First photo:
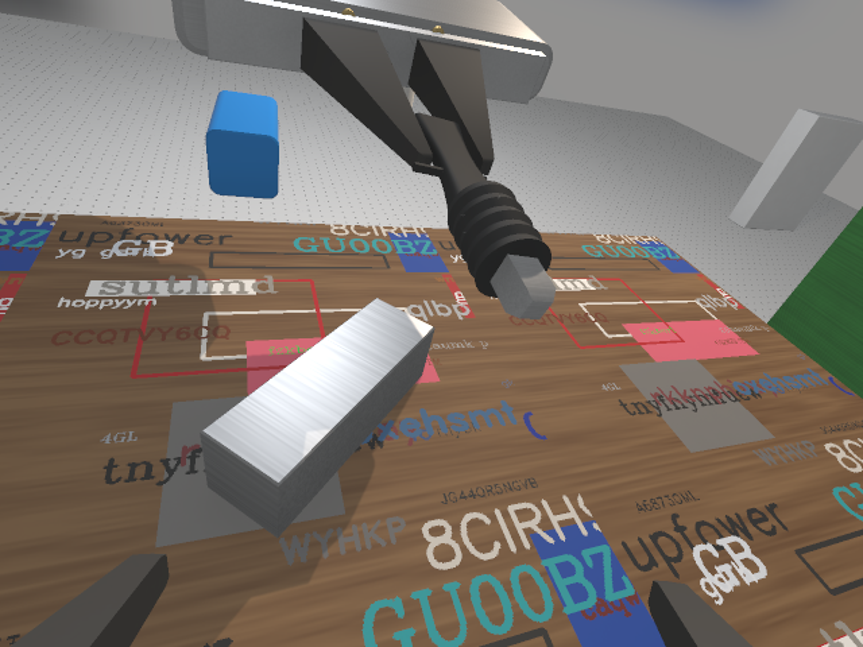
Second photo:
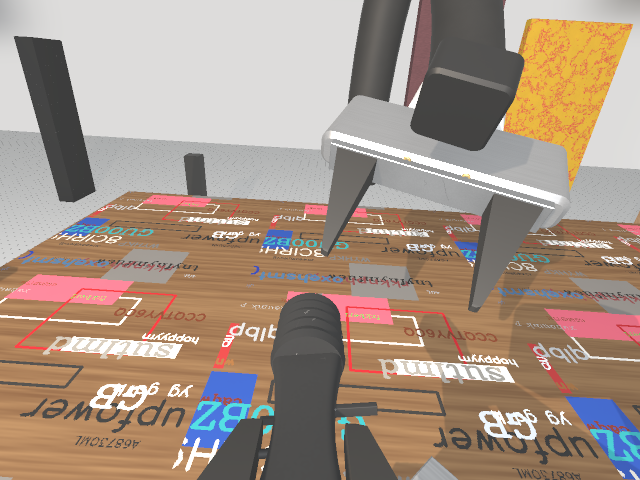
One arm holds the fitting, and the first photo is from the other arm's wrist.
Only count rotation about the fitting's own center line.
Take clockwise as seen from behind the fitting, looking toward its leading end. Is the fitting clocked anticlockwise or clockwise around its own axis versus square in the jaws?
anticlockwise
